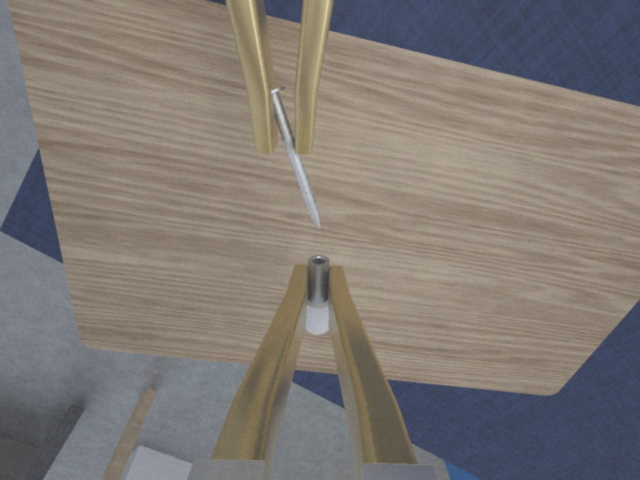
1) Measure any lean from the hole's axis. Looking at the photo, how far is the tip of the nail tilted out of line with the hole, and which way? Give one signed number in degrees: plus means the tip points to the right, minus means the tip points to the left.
19°
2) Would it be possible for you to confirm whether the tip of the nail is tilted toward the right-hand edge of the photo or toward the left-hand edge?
It is tilted toward the right-hand edge.
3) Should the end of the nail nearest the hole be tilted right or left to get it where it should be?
left
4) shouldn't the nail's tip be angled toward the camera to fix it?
no
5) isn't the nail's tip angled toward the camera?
yes
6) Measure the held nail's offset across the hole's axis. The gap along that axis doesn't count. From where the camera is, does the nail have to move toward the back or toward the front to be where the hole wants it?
front
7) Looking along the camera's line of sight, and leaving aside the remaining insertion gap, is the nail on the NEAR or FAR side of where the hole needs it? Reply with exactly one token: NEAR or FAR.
FAR
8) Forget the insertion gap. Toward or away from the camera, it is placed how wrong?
Too far away from the camera
